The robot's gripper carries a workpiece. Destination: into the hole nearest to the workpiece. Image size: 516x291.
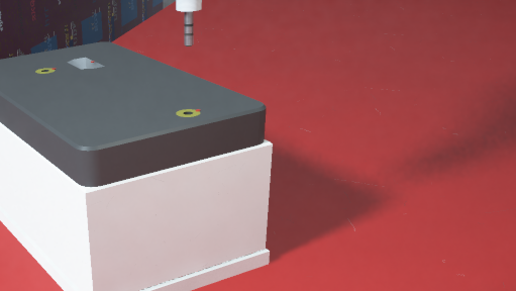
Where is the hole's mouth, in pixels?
[188, 113]
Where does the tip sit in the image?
[188, 45]
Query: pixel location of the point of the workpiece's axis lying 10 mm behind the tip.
[188, 19]
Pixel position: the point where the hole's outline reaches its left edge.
[183, 113]
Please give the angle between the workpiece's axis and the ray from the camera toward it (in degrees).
77
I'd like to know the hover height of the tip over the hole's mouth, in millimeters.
27.7
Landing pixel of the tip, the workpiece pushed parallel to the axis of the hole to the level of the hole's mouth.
[188, 113]
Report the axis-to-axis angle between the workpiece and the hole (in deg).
0
